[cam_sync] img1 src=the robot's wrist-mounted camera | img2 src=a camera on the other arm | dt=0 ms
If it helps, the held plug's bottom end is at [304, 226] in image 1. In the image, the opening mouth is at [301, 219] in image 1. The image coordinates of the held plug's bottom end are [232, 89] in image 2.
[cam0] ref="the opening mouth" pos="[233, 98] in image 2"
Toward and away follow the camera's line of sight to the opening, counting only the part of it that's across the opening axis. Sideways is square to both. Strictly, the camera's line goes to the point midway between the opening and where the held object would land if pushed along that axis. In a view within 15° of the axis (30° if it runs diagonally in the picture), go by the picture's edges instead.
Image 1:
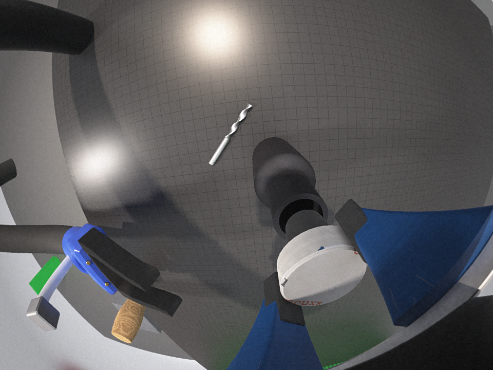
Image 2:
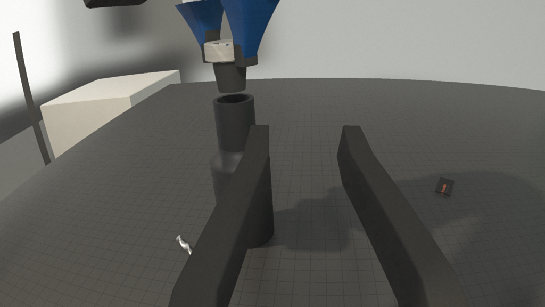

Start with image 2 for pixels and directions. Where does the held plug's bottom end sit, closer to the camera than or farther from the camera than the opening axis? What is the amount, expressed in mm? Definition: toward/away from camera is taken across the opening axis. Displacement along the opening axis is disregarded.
0.0 mm
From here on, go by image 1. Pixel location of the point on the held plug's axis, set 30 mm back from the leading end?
[321, 269]
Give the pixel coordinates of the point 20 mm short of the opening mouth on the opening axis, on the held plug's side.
[311, 242]
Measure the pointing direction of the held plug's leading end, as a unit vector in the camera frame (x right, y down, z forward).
[0.01, -0.38, 0.92]
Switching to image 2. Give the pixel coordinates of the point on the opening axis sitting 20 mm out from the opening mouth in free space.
[230, 72]
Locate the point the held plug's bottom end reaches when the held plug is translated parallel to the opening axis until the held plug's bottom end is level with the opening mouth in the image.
[233, 98]
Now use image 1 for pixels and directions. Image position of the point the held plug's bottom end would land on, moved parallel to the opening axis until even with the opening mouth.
[301, 219]
